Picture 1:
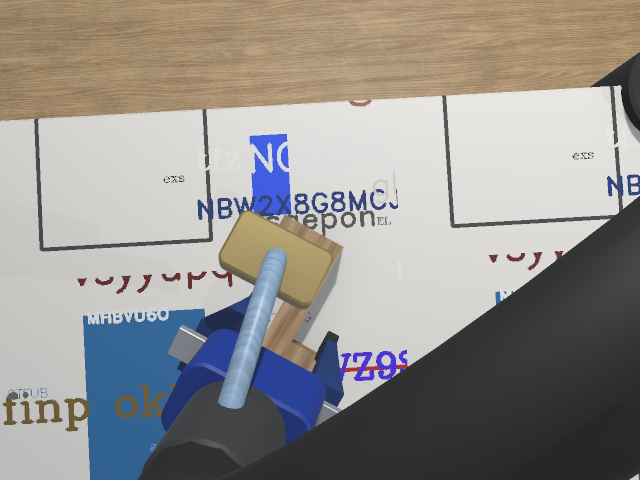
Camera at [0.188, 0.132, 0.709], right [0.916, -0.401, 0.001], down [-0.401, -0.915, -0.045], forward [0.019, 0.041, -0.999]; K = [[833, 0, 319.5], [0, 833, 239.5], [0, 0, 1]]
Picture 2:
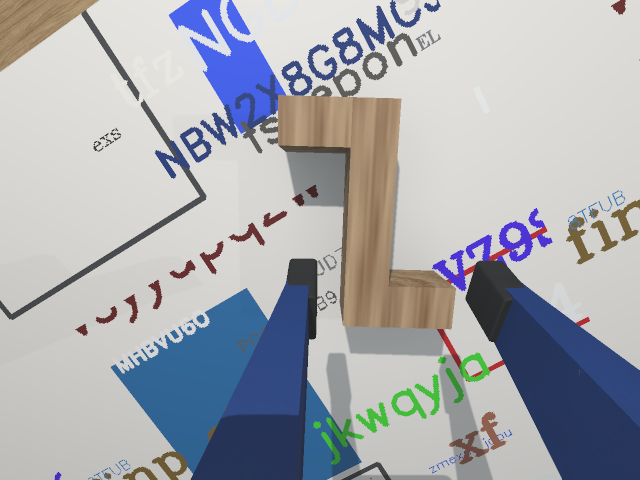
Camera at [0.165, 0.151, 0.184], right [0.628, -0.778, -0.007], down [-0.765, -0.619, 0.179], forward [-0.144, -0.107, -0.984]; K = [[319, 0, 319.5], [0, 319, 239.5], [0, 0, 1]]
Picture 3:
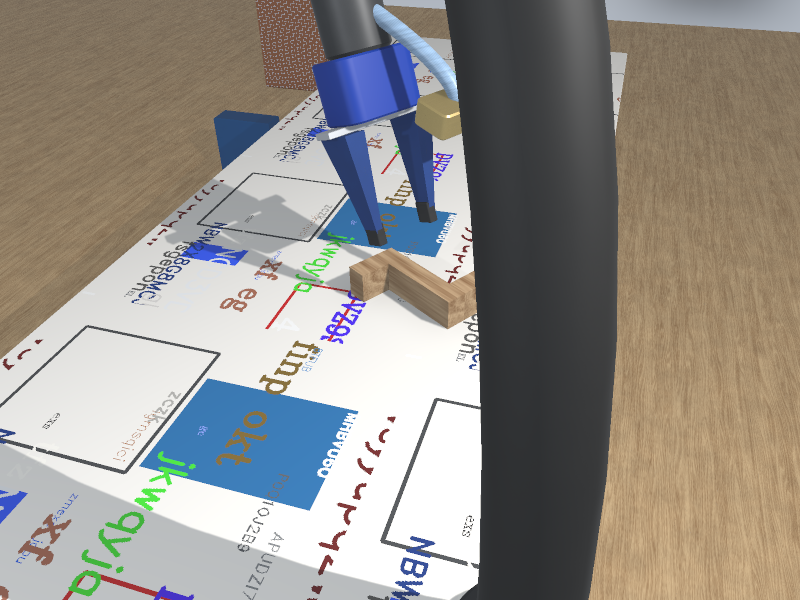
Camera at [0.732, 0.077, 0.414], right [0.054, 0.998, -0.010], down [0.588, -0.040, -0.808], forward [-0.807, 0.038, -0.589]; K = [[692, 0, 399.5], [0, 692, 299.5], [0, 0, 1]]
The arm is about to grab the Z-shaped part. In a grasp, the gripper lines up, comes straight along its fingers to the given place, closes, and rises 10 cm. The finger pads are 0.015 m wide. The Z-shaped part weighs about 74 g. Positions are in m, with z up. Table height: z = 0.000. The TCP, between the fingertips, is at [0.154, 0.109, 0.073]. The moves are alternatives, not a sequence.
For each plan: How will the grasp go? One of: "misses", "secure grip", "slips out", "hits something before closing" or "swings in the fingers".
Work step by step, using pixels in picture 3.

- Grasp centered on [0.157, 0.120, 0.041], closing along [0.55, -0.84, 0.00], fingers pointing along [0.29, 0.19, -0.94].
Open fingertips: [393, 270] and [437, 252]
Their height above the table: 0.041 m
Way in: clear.
Between the pads: nothing. They close 0.007 m short of it.
Answer: misses

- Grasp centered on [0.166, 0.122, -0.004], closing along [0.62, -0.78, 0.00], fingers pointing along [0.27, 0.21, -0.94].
Open fingertips: [397, 314] and [437, 292]
Their height above the table: -0.004 m
Way in: a finger hits the table at [436, 282].
Answer: hits something before closing

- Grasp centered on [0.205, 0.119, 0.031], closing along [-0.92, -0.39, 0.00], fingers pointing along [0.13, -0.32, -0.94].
Open fingertips: [405, 282] and [431, 313]
Their height above the table: 0.031 m
Way in: a finger hits the Z-shaped part at [409, 275].
Answer: hits something before closing

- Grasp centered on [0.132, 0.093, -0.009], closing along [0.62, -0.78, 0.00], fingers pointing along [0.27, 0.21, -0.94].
Open fingertips: [368, 299] and [407, 279]
Their height above the table: -0.009 m
Way in: a finger hits the Z-shaped part at [353, 265].
Answer: hits something before closing
